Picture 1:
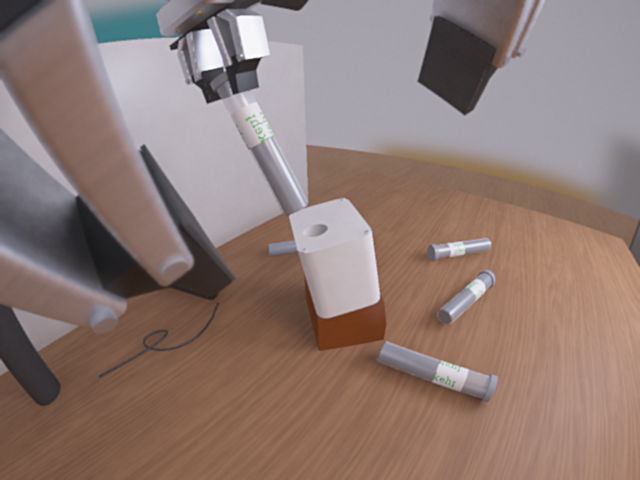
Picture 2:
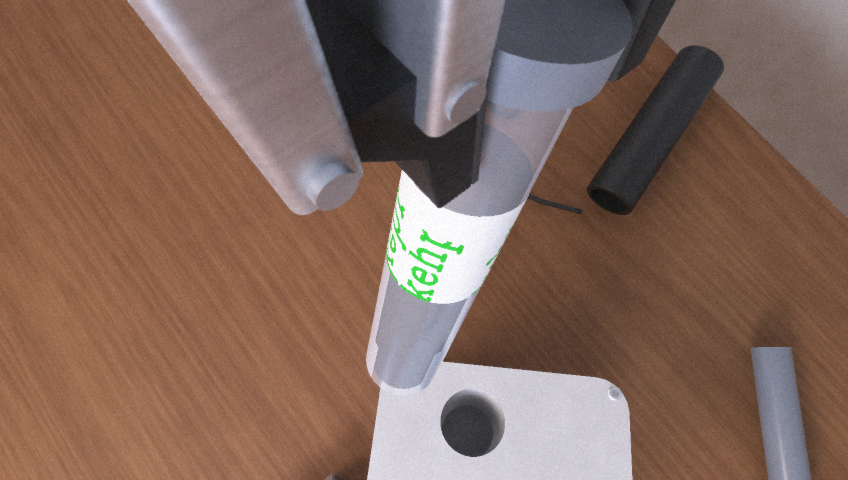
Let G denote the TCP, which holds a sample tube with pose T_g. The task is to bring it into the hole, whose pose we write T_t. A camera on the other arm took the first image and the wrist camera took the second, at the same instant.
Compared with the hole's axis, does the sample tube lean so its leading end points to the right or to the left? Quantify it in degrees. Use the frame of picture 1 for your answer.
12 degrees right
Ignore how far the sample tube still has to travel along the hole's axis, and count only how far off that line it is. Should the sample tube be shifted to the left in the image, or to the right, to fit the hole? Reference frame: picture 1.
It should be shifted to the right.
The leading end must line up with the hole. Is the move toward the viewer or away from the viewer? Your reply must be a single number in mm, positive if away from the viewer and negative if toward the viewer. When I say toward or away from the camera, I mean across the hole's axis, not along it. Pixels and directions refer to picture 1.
26.1
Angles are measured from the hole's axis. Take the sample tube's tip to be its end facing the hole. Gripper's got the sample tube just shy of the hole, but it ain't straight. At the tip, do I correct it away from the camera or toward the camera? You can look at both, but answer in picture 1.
Away
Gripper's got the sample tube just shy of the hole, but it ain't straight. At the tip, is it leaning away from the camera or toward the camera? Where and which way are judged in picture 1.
Toward
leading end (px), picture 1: [296, 209]
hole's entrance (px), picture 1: [315, 230]
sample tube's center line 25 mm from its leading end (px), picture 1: [282, 182]
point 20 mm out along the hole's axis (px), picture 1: [310, 211]
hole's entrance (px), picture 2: [472, 421]
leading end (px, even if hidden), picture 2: [402, 360]
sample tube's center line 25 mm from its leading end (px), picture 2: [413, 327]
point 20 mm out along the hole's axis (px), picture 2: [475, 416]
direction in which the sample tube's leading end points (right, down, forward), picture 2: [-0.18, 0.56, 0.81]
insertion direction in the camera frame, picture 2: [0.02, 0.41, 0.91]
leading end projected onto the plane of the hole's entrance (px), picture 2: [409, 379]
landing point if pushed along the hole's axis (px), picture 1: [306, 247]
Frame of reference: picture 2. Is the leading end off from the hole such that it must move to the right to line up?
yes
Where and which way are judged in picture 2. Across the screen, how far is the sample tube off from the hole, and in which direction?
24.0 mm to the left
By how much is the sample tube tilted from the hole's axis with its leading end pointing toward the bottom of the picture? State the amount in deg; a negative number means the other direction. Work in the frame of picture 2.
11
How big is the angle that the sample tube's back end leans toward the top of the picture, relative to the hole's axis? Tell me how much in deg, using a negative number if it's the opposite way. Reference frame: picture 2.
11
